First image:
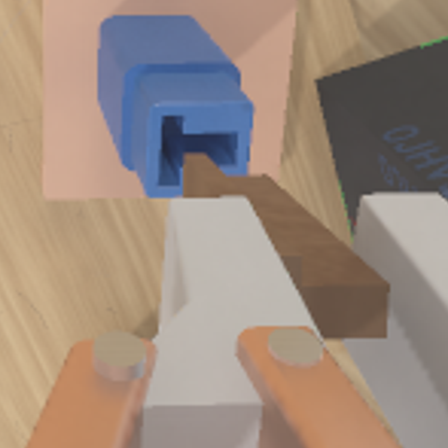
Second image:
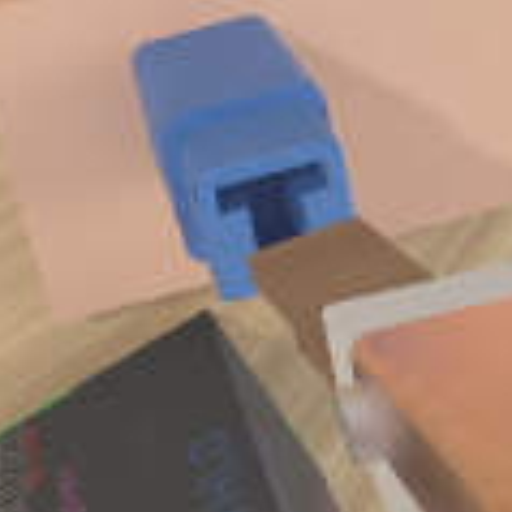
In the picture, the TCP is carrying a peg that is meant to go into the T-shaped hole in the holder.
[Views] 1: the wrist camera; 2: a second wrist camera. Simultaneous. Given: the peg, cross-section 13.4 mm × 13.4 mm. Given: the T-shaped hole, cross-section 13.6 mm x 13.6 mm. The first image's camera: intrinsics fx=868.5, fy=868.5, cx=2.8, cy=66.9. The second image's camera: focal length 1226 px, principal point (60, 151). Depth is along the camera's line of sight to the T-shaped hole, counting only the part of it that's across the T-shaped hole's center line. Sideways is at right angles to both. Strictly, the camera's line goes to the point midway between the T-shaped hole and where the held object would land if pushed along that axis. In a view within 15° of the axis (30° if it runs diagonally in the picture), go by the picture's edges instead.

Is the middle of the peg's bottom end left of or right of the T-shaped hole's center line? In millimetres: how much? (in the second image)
0.0 mm
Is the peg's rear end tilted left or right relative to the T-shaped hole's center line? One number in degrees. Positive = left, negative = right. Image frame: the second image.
-10
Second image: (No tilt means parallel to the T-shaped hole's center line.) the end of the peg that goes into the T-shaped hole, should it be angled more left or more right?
right
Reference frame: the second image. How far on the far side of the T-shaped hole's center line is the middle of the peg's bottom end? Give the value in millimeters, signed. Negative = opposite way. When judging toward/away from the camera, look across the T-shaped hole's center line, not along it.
0.0
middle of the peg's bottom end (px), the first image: (224, 194)
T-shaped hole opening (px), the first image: (199, 151)
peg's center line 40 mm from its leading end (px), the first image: (319, 302)
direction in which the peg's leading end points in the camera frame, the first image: [-0.02, -0.16, 0.99]
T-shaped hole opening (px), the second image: (279, 224)
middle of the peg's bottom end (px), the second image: (312, 287)
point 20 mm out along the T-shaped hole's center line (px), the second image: (322, 304)
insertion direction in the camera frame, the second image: [-0.07, -0.38, 0.92]
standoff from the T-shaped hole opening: 16.0 mm
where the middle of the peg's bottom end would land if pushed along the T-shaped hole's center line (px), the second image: (279, 224)
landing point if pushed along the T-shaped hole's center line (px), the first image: (199, 151)
